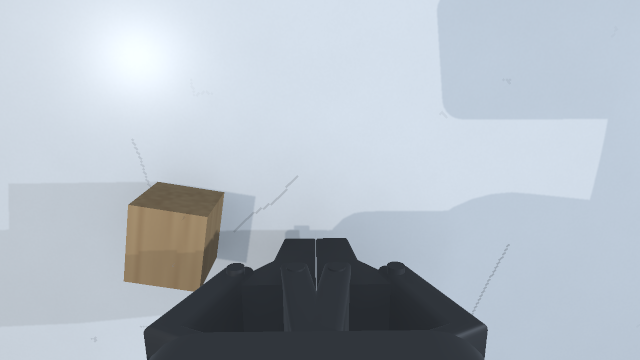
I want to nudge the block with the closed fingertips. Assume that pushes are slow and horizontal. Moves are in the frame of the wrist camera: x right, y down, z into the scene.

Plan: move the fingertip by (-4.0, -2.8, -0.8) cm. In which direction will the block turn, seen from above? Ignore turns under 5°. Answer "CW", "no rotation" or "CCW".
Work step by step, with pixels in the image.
The push goes from (316, 272) to (181, 185).
In the image, it goes mostly left.
The center of mass is at (177, 233). Projected to the push's height, it's at (180, 230).
The push's line passes above the center of mass.
Pushing left, above the center of mass, turns it counterclockwise.
Answer: CCW
